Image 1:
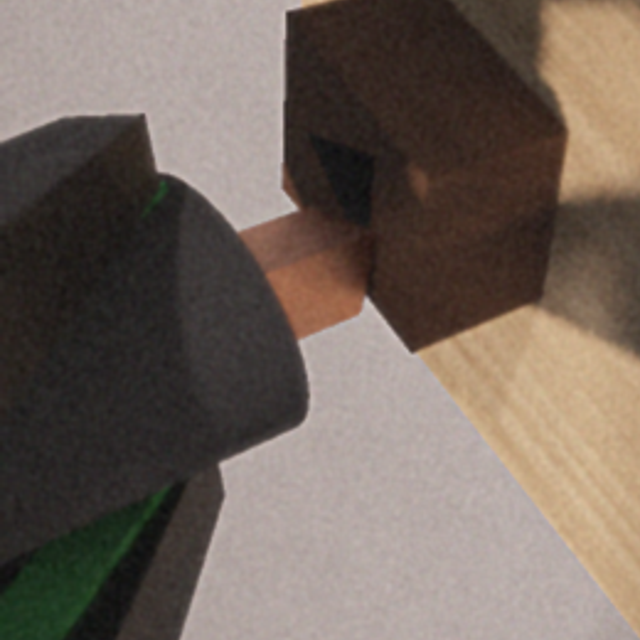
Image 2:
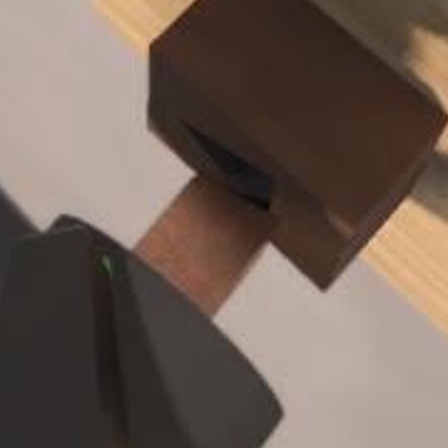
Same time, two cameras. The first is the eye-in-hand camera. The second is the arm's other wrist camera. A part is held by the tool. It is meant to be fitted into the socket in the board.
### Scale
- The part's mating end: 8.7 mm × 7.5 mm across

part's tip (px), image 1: [350, 250]
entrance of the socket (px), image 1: [349, 184]
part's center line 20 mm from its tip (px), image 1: [66, 359]
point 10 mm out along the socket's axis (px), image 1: [208, 232]
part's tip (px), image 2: [246, 214]
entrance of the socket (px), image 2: [239, 174]
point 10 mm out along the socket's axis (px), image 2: [146, 273]
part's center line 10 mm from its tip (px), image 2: [164, 317]
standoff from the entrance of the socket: 0.6 mm
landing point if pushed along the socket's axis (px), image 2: [251, 209]
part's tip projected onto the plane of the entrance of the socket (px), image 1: [358, 247]
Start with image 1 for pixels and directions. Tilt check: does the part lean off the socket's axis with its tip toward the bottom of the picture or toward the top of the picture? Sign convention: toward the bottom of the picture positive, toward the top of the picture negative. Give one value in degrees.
-0.8
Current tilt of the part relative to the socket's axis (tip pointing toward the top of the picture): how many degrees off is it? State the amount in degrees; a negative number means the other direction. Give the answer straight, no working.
0.8
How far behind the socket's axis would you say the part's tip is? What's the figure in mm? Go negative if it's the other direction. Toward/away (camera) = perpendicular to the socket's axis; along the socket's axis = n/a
2.6
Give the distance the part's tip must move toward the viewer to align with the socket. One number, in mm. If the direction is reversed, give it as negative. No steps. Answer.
2.6
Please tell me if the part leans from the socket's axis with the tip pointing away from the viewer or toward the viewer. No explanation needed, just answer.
away
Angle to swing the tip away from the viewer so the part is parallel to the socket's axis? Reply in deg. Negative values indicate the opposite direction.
-5.4
